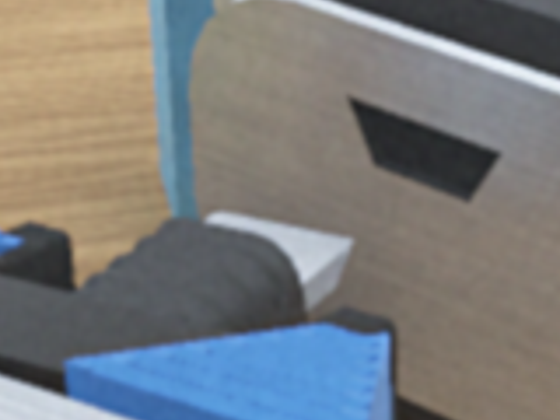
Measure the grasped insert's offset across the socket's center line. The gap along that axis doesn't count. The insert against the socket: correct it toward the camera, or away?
toward the camera

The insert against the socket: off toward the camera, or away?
away

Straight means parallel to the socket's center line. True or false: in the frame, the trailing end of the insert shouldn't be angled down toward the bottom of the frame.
True

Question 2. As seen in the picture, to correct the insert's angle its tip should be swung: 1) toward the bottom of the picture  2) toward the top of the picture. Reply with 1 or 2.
1

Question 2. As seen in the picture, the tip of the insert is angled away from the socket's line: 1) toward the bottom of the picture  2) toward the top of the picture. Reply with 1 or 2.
2

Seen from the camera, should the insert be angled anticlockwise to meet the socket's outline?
No

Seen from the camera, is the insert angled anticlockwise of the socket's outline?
Yes

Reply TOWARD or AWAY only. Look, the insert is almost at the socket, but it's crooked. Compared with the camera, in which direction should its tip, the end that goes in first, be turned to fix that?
TOWARD
